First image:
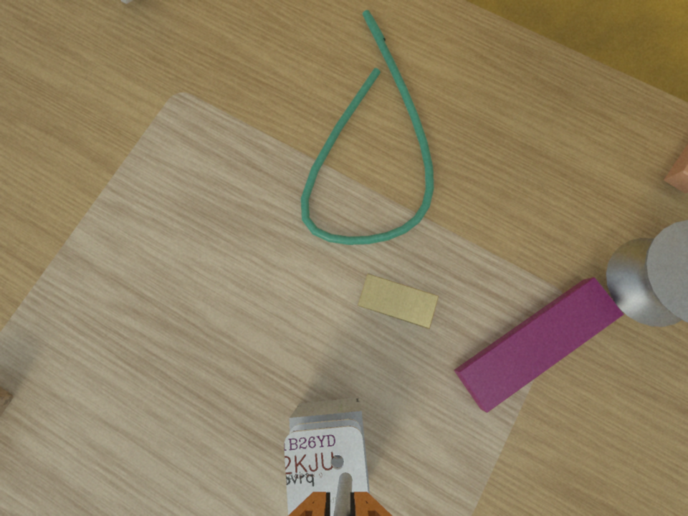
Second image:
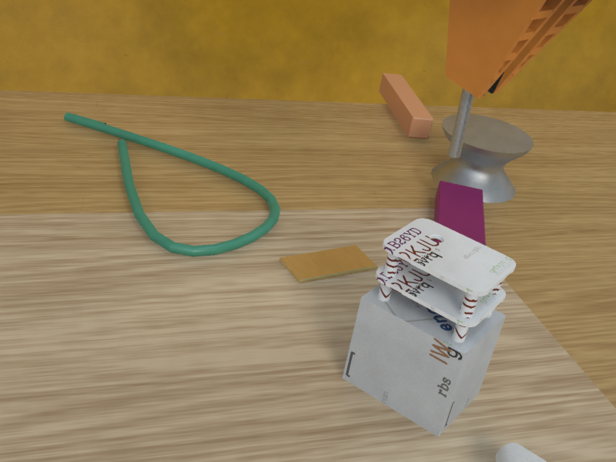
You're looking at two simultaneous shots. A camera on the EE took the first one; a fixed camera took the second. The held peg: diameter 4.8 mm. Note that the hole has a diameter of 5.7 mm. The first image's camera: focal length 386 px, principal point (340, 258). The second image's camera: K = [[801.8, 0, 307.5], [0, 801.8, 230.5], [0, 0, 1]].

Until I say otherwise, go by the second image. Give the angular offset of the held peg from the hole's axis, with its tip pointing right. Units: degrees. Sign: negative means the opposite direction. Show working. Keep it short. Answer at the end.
Tip at (453, 155)
20 mm back along its center line: (464, 108)
If it were straight, that would be at (466, 108)
The difference has a component of 2.2 px left
At about 2.66 px/mm, that's 2.2 / 2.66 = 0.8 mm
Its rear end leans asin(0.8 / 20) = 2° that way, so its tip points right
Answer: 2
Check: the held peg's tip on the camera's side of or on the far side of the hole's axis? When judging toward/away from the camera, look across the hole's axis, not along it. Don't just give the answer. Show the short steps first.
The second image: tip at (453, 155), hole at (436, 238)
The first image: tip at (345, 479), hole at (337, 462)
Let g be the gap along the axis, d the offset away from the second image's camera, and s the offset to the right in the second image
s ≈ -2.3 mm
In the second image it looks 33.1 mm out along the axis: 0.88 g + 0.48 d = 33.1
In the first image it looks 3.4 mm across the axis (right is positive): 0.85 d + 0.53 s = 3.4
Solving: g = 34.6 mm, d = 5.4 mm
Answer: Far side
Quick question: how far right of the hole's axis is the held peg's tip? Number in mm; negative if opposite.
-2.3
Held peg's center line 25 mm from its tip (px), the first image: (342, 508)
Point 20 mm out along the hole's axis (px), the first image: (336, 478)
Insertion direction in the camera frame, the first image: [0.02, 0.20, 0.98]
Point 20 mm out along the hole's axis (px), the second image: (448, 195)
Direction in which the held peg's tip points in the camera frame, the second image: [-0.12, 0.86, 0.50]
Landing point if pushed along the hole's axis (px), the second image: (433, 231)
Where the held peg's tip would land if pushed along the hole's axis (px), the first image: (346, 450)
